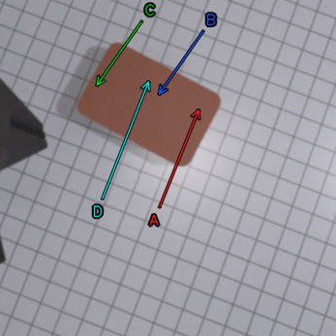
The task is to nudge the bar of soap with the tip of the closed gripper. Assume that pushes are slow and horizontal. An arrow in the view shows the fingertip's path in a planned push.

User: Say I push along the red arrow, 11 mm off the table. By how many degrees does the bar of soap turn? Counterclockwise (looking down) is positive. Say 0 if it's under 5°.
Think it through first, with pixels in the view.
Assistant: The push goes from (159, 207) to (198, 110).
In the view, it goes mostly up.
The center of mass is at (150, 106).
The push's line passes right of the center of mass.
Pushing up, right of the center of mass, turns it counterclockwise.
Answer: 45
